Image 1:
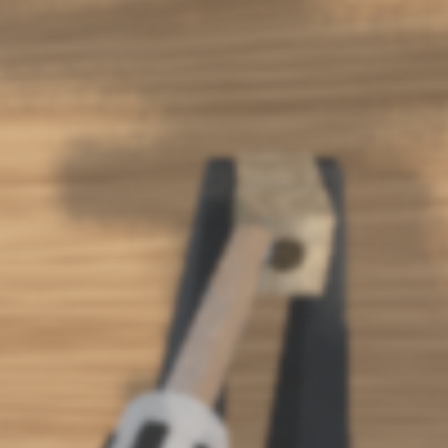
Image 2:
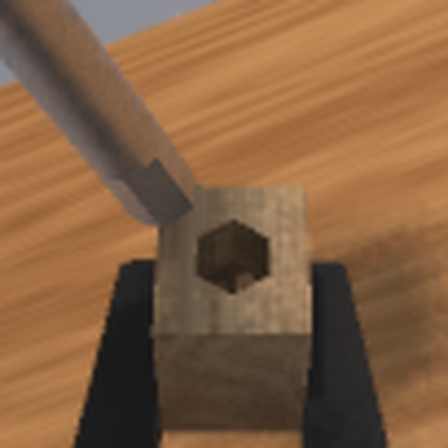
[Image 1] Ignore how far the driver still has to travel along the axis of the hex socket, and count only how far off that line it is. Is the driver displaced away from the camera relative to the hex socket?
No
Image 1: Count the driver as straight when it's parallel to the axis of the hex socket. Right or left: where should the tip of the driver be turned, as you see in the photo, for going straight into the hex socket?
left
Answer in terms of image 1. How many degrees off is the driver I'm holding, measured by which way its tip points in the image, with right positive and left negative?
19°
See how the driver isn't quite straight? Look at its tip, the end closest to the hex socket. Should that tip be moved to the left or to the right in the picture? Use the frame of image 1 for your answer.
Left
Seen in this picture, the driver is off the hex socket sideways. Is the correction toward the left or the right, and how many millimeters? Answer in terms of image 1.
Toward the right, 5 mm
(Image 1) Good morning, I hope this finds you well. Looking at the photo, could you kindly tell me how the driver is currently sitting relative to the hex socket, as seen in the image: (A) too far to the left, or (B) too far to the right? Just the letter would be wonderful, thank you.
A
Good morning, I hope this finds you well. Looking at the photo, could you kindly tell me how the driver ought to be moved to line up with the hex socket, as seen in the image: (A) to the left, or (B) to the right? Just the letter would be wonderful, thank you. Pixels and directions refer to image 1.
B
